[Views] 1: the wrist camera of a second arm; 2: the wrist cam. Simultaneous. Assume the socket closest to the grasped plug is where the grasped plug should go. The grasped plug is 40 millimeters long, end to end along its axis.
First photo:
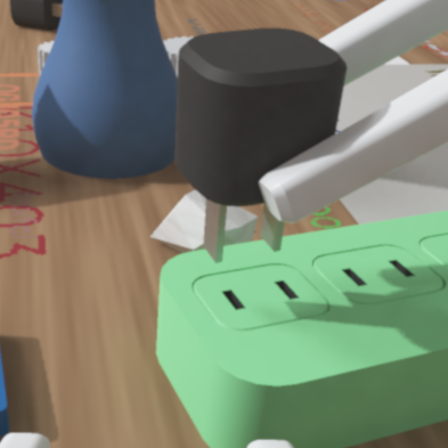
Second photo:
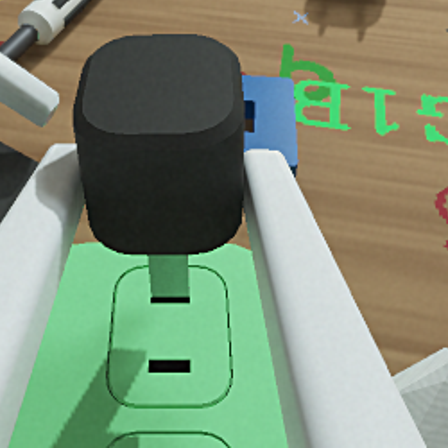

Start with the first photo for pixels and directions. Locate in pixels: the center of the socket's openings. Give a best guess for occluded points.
x=260, y=294

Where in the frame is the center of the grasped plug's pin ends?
x=241, y=249

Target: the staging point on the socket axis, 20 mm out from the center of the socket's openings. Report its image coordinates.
x=272, y=210

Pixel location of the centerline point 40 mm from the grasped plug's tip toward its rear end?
x=262, y=49

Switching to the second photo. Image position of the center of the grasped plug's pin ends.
x=171, y=261

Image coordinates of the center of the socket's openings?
x=169, y=330

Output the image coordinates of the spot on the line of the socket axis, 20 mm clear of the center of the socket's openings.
x=168, y=261

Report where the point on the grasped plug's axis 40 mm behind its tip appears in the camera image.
x=159, y=79

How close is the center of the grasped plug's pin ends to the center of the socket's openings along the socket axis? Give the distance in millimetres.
11.8 mm

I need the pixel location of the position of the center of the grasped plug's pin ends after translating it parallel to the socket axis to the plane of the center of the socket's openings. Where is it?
x=172, y=301

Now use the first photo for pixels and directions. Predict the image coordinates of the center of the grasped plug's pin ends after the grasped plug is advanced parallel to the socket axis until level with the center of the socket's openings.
x=235, y=298

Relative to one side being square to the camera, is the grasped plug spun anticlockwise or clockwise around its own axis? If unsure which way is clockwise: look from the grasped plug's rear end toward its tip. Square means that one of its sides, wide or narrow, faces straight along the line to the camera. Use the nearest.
Anticlockwise

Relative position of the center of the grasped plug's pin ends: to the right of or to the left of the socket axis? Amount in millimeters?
Left, 5.1 mm

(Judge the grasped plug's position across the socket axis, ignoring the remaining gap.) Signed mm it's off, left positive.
5.1 mm

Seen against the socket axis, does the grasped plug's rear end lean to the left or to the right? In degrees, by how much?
Left, 1°

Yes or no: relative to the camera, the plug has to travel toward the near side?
No

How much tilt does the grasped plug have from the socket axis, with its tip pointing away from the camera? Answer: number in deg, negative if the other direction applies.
3

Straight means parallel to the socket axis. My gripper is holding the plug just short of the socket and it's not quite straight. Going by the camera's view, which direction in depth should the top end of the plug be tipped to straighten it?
Away from the camera

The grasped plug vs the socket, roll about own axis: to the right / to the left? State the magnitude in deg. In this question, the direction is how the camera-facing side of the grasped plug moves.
Left, 1°

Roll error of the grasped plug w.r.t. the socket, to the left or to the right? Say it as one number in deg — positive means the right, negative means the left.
-1

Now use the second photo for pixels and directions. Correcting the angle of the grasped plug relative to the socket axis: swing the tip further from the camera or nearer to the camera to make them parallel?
Further

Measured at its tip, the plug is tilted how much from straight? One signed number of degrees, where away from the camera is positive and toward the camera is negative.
-2°
